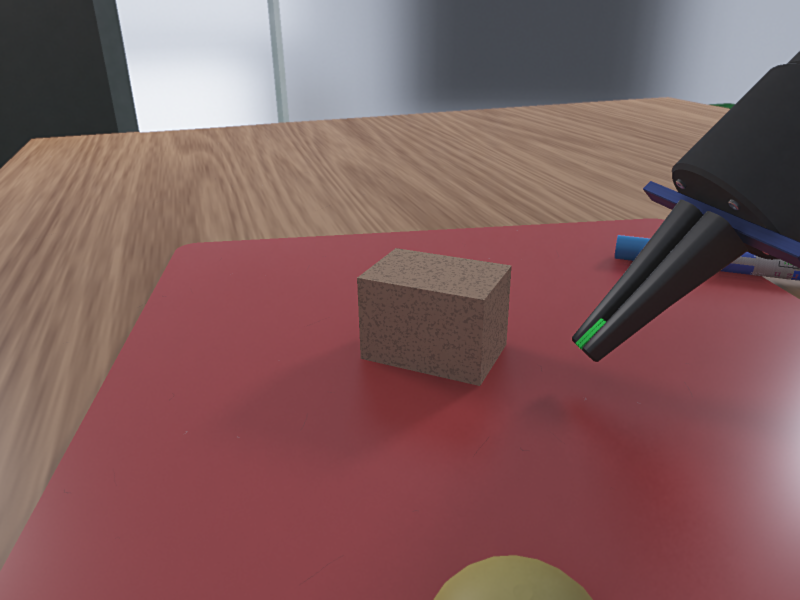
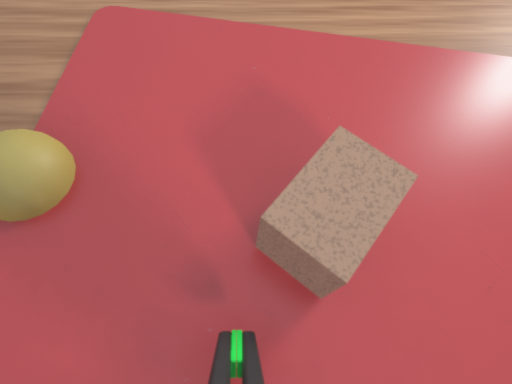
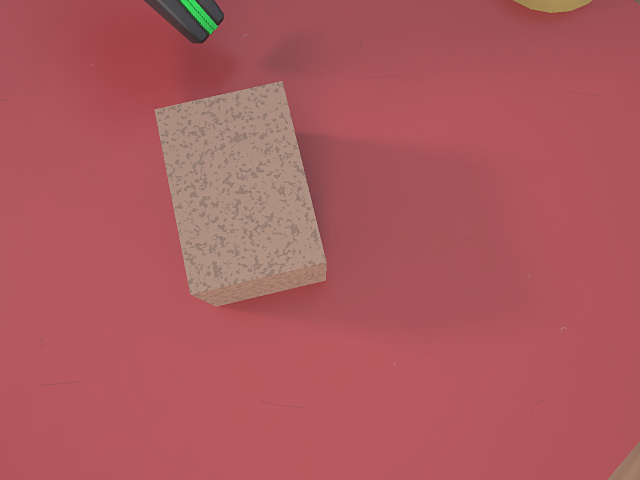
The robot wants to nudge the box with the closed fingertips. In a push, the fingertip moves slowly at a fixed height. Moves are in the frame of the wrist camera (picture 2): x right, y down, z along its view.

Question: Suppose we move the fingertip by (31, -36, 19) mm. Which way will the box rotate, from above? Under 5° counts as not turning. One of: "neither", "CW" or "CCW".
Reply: neither

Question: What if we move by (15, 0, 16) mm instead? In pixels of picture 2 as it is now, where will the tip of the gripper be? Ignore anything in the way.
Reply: (268, 322)

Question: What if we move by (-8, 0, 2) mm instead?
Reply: (218, 335)

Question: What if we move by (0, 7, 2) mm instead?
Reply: (237, 352)

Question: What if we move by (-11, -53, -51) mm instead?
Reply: (187, 231)
